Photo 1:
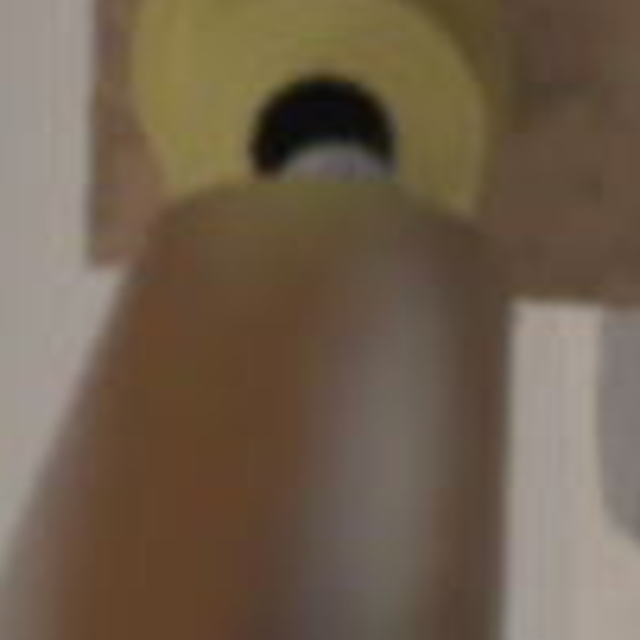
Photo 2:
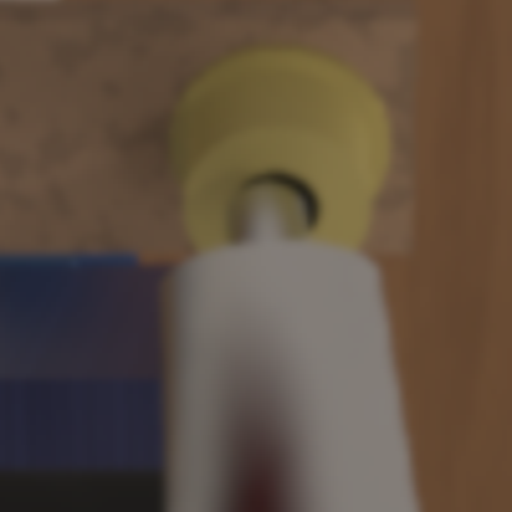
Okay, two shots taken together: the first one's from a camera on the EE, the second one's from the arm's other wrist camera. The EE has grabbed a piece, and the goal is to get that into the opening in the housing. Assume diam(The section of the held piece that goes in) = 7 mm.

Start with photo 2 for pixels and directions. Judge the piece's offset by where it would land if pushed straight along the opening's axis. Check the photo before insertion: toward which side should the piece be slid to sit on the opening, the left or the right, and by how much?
The right, 1 mm

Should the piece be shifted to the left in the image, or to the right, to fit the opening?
It should be shifted to the right.

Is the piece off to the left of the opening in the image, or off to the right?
It's off to the left.

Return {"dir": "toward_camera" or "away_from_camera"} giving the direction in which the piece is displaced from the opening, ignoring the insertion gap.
{"dir": "toward_camera"}

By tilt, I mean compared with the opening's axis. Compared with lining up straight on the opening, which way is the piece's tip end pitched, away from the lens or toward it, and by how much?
Toward the lens, 5°

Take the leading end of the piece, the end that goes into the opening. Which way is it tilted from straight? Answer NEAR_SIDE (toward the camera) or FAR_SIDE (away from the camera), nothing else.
NEAR_SIDE

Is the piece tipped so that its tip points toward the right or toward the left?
Its tip points toward the left.

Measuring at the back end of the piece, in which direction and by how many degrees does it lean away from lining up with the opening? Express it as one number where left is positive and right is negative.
-5°

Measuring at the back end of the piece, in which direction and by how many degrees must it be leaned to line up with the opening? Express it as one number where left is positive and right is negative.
+5°
